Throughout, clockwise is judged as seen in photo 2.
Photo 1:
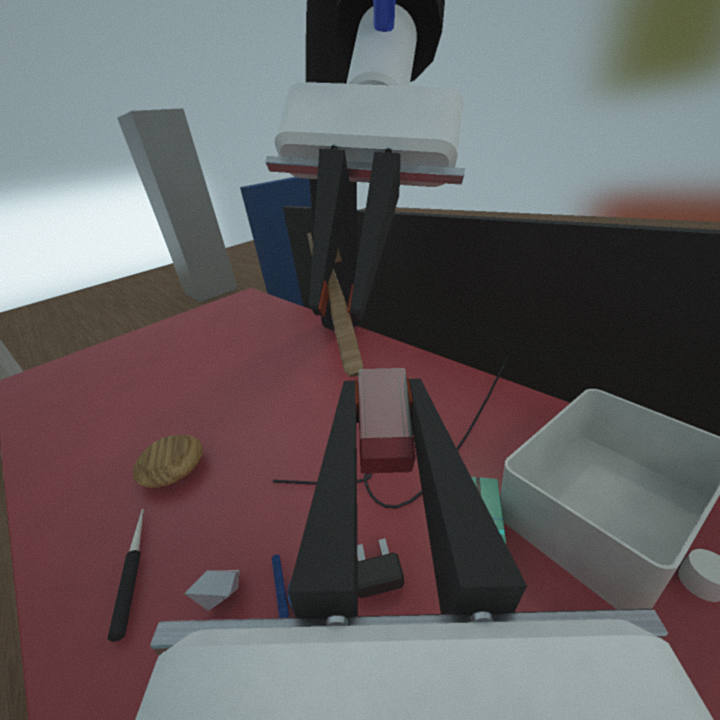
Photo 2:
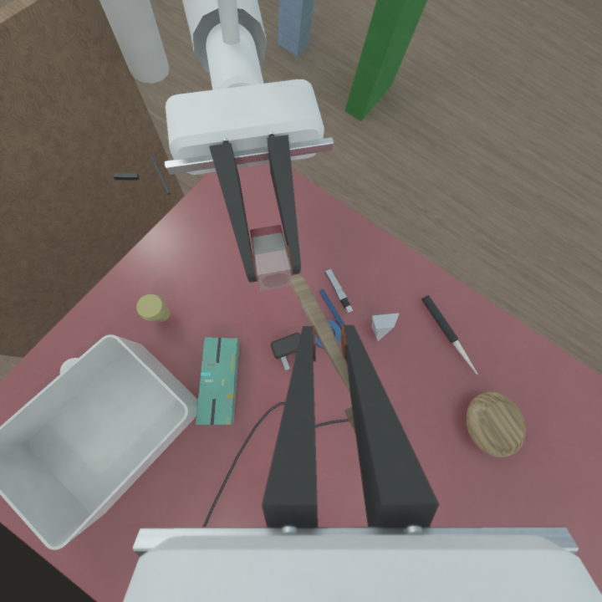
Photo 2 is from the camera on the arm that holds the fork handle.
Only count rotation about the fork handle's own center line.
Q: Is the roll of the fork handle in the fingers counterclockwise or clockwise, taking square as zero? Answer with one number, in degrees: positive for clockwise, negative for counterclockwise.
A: 9
